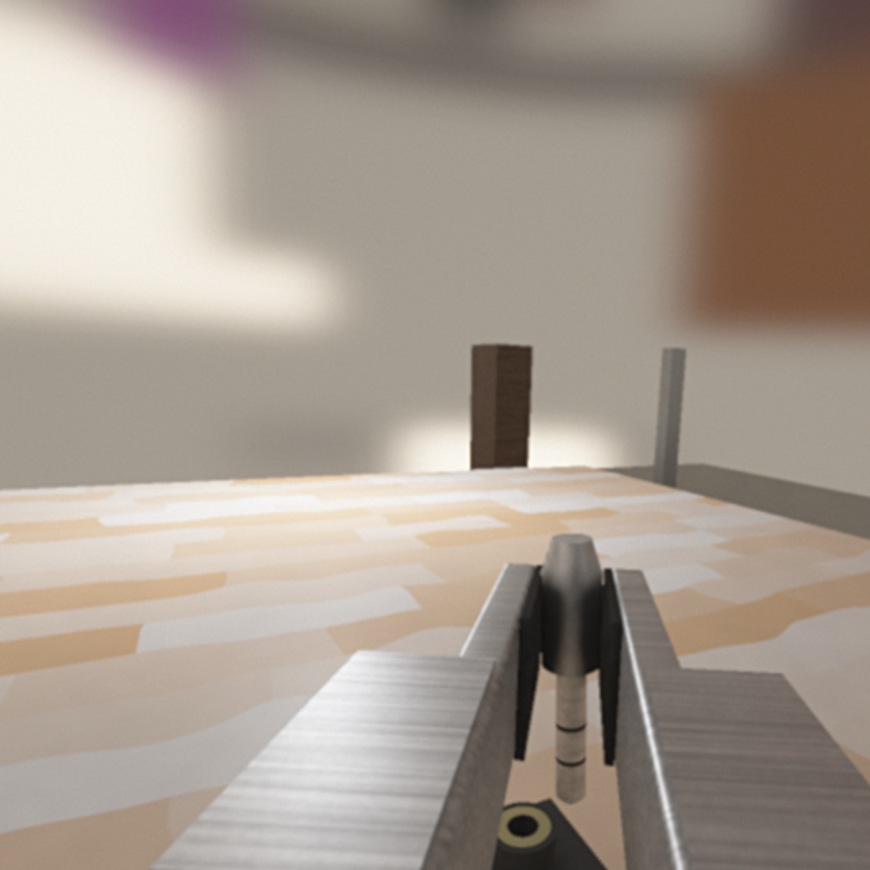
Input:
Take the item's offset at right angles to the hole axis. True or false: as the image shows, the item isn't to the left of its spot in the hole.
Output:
True
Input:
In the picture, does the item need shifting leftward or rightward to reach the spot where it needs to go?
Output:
It needs shifting leftward.
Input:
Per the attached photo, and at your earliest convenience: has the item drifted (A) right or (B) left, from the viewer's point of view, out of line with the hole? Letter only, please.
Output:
A
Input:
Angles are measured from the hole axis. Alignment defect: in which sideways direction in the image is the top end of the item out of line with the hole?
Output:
Left
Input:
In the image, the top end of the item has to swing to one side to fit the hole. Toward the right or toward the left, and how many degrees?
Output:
Toward the right, 2.5°
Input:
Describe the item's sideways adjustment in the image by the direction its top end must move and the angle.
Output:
Right, 2.5°
